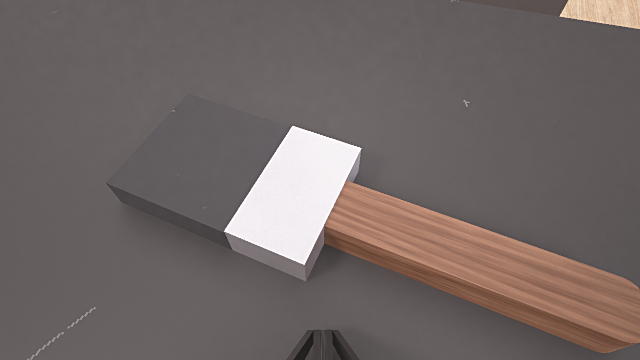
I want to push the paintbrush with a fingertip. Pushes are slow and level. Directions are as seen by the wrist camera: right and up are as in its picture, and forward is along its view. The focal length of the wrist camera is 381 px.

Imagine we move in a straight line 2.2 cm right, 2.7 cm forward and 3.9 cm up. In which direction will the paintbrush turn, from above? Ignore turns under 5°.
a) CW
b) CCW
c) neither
b

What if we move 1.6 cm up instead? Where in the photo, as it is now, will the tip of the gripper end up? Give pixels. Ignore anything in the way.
(322, 276)
